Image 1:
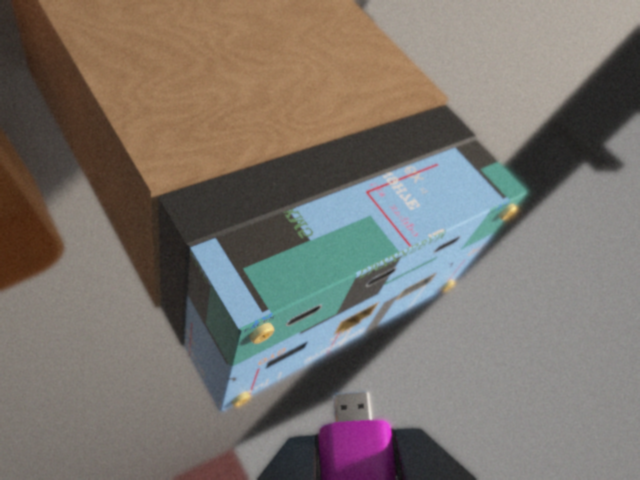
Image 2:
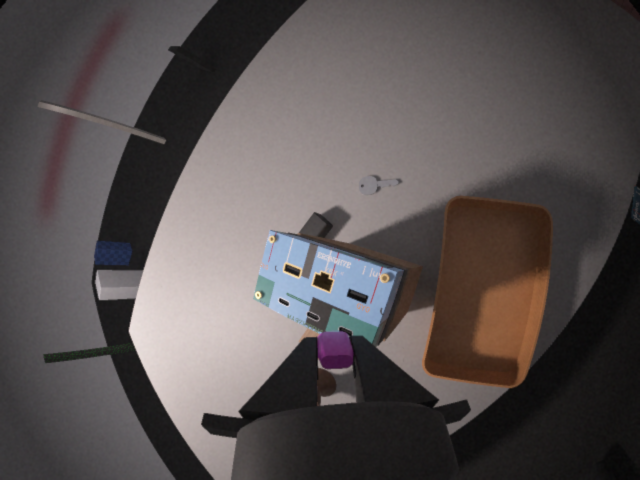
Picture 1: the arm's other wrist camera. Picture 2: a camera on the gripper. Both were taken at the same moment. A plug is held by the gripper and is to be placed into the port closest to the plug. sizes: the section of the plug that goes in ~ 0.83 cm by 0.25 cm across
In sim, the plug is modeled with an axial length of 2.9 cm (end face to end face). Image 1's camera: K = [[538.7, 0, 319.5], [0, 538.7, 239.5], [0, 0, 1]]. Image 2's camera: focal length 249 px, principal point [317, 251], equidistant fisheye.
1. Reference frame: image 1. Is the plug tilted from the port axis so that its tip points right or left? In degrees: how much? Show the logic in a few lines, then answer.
Tip at [351, 393]
10 mm back along its center line: [355, 440]
If it were straight, that would be at [377, 434]
The difference has a component of 22.2 px left
At about 4.79 px/mm, that's 22.2 / 4.79 = 4.6 mm
Its tail end leans asin(4.6 / 10) = 27° that way, so its tip points right
Final answer: right, 27°
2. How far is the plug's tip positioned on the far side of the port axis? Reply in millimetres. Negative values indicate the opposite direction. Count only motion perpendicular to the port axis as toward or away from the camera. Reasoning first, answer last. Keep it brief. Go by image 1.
Image 1: tip at [351, 393], port at [304, 315]
Image 2: tip at [332, 332], port at [345, 331]
Let g be the gap along the axis, d the offset away from image 1's camera, and s the offset to the right in image 1
s ≈ -0.9 mm
In image 1 it looks 19.9 mm out along the axis: 0.96 g + 0.29 d = 19.9
In image 2 it looks -3.2 mm across the axis (down is positive): -0.87 d - 0.5 s = -3.2
Solving: g = 19.5 mm, d = 4.2 mm
Final answer: +4.2
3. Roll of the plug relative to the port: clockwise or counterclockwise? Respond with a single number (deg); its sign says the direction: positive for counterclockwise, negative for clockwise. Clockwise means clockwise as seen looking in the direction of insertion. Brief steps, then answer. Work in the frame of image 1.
Across its tip, its midline runs from [332, 394] to [369, 392]
Matched to the port, that would run from [333, 393] to [368, 394]
So it's rolled about 16° counterclockwise
Final answer: +16
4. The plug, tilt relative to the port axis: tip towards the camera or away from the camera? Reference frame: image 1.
away
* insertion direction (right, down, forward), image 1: [-0.54, -0.75, 0.39]
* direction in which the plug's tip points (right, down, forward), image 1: [-0.05, -0.81, 0.58]
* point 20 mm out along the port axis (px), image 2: [330, 340]
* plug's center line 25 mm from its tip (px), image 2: [336, 357]
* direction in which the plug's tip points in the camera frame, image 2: [-0.02, -0.11, 0.99]
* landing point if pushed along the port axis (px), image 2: [346, 324]
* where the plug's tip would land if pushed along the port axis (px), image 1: [303, 321]
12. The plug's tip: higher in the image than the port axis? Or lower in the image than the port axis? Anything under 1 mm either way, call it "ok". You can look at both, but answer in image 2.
higher
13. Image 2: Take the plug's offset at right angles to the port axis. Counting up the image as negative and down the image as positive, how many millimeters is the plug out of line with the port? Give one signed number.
-4.2 mm
